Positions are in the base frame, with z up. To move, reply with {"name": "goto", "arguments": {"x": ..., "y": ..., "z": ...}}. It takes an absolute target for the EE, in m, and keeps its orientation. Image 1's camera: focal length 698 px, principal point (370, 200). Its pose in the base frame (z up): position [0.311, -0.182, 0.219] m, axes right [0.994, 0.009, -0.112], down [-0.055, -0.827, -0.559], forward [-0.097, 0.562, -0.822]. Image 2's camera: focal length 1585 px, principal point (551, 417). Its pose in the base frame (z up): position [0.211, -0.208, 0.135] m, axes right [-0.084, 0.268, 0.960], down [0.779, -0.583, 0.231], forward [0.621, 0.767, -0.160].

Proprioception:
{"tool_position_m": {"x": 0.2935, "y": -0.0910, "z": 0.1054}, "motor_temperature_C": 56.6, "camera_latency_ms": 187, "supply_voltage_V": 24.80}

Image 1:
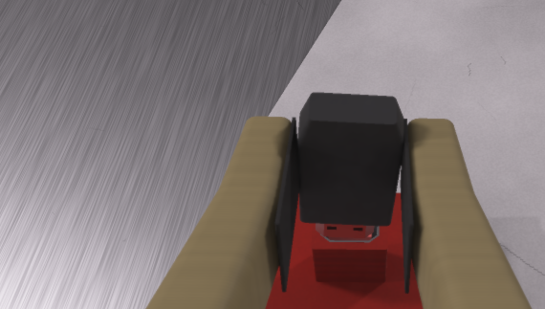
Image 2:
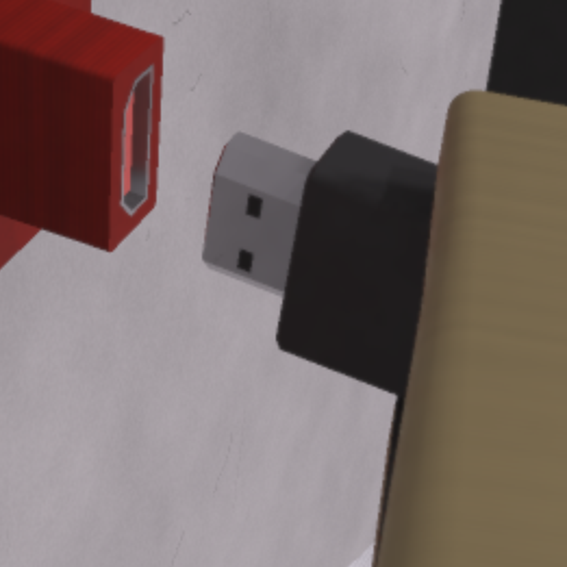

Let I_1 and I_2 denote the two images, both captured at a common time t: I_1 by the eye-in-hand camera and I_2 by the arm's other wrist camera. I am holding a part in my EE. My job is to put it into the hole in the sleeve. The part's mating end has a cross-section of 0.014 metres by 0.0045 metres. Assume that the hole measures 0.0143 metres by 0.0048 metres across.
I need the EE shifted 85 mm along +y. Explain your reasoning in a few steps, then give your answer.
Now at {"x": 0.2935, "y": -0.0910, "z": 0.1054}
Move by {"x": 0.0000, "y": 0.0850, "z": 0.0000}
x: 0.2935 + 0.0000 = 0.2935
y: -0.0910 + 0.0850 = -0.0060
z: 0.1054 + 0.0000 = 0.1054
=> {"name": "goto", "arguments": {"x": 0.2935, "y": -0.0060, "z": 0.1054}}
